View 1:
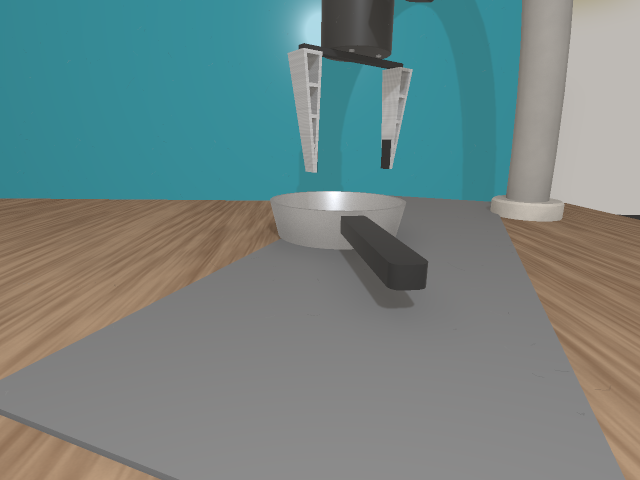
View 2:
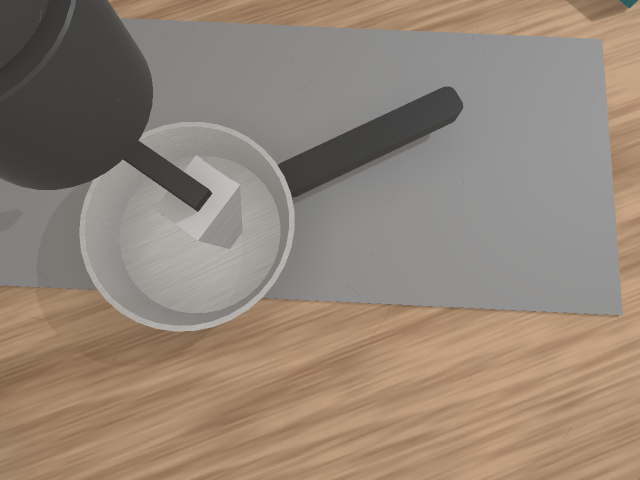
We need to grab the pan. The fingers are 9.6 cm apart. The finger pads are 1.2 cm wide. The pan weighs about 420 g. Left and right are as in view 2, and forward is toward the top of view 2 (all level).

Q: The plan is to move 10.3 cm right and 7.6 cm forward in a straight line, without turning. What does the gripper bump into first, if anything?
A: Nothing
